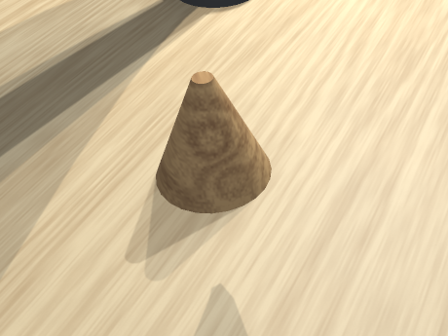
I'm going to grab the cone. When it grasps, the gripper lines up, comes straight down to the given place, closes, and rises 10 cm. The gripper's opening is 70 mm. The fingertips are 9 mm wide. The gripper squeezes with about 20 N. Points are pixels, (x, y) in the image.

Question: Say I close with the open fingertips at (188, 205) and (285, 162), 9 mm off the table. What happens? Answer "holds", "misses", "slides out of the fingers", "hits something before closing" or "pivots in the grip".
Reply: slides out of the fingers
